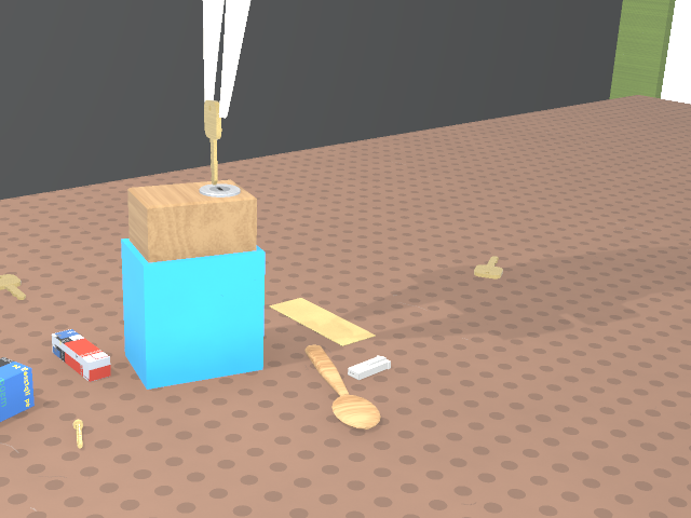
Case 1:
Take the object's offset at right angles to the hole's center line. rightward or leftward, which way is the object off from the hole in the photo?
leftward
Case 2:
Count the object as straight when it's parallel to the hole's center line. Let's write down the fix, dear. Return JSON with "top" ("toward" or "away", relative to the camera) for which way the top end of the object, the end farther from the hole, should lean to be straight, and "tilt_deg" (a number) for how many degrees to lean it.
{"top": "toward", "tilt_deg": 5}
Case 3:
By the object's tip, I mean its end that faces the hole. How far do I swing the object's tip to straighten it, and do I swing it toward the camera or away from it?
5°, away from the camera
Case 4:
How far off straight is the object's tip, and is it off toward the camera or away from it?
5°, toward the camera
